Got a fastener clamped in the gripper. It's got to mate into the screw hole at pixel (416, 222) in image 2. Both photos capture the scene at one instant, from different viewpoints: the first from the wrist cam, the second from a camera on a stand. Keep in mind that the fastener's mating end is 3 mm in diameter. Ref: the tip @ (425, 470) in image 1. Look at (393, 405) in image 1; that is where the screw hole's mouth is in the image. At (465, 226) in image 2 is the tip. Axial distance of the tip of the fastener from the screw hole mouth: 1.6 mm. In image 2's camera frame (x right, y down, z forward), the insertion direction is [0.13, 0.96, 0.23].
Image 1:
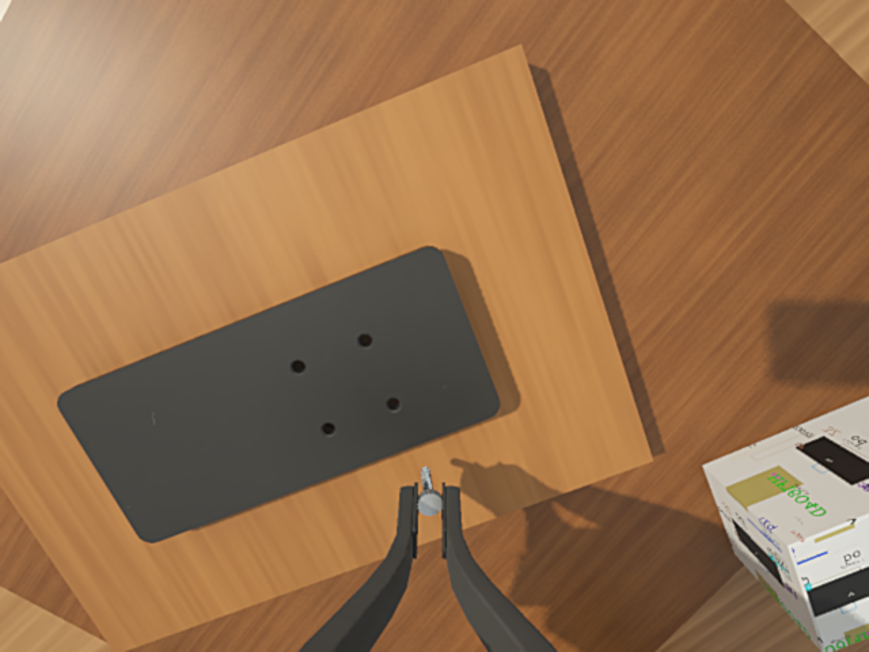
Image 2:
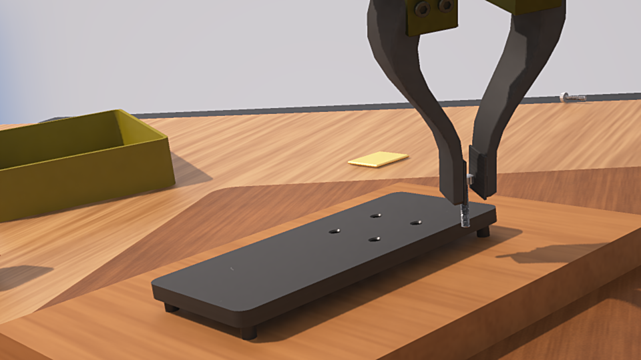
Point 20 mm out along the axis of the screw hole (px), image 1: (389, 434)
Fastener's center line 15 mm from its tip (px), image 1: (429, 497)
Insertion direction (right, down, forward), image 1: [-0.03, -0.24, 0.97]
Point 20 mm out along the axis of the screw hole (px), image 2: (410, 171)
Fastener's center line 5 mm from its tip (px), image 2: (465, 212)
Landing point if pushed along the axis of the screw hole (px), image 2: (466, 230)
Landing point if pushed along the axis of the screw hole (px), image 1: (425, 468)
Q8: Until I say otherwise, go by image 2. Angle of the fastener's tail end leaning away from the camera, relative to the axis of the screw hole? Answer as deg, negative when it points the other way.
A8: 1.5
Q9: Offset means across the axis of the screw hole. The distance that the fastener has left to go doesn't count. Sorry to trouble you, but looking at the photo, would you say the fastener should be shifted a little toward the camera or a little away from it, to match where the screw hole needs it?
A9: away
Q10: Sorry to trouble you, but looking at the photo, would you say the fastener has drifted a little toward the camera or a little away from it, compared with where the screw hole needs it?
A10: toward
